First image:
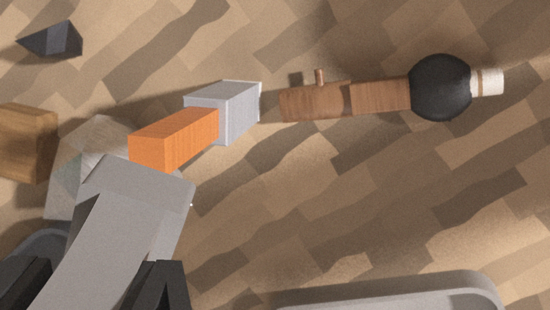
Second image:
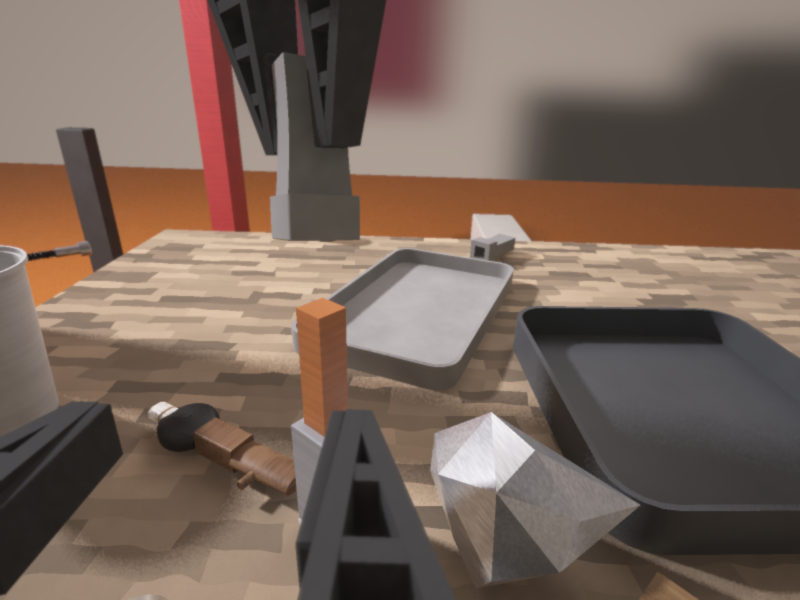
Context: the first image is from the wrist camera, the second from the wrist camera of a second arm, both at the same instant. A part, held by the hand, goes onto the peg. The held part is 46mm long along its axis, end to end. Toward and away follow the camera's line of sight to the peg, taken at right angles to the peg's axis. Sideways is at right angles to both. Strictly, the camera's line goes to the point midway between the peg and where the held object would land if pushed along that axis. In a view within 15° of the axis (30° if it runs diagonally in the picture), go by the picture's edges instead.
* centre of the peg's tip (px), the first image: (146, 156)
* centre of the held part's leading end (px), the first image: (140, 204)
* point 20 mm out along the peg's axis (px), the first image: (100, 183)
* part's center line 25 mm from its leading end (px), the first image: (96, 289)
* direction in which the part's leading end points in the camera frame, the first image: [0.03, -0.47, 0.88]
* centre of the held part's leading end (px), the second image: (315, 239)
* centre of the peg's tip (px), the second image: (320, 307)
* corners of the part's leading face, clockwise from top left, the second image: (270, 238), (335, 238), (362, 240), (290, 241)
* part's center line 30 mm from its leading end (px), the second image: (312, 126)
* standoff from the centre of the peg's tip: 17.0 mm
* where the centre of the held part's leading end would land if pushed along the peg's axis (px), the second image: (317, 295)
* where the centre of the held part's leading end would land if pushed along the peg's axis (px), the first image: (174, 178)
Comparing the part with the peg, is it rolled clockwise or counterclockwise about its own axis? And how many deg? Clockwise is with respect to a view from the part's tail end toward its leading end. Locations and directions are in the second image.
clockwise, 20°
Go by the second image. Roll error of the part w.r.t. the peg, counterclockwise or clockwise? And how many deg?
clockwise, 20°
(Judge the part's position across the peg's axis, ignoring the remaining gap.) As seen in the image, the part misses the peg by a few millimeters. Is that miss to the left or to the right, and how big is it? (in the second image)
To the left, 0.6 mm
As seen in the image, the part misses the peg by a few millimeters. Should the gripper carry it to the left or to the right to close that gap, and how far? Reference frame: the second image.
To the right, 0.6 mm
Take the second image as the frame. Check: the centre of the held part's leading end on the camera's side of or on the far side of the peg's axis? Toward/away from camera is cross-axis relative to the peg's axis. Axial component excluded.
far side
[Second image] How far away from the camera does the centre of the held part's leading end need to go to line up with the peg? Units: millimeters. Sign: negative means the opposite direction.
-8.7
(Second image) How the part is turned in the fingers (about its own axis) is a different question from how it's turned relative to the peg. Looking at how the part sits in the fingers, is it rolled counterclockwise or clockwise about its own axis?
clockwise
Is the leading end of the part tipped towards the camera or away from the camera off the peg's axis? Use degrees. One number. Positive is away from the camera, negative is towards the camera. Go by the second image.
-15
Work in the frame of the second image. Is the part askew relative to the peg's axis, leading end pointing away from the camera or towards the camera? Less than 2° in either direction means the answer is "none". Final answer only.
towards
